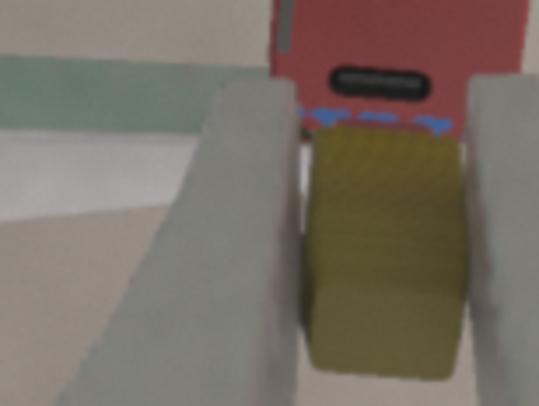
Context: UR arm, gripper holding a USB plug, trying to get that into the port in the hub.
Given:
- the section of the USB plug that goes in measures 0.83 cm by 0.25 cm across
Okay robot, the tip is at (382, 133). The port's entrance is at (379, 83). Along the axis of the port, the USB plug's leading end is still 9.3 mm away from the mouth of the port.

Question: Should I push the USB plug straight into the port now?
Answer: Yes. It's lined up and straight, so slide it straight in.
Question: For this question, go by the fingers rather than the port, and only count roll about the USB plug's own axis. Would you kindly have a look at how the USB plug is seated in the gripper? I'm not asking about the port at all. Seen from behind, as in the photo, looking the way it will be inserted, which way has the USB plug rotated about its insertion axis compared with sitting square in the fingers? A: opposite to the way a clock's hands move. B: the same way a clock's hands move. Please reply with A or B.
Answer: B
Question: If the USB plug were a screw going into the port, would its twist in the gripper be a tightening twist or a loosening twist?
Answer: It would be a tightening twist of 6 degrees.
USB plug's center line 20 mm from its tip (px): (384, 257)
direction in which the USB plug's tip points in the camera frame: [0.04, -0.46, 0.89]
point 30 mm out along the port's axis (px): (381, 262)
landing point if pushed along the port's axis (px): (381, 85)
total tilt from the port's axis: 0°
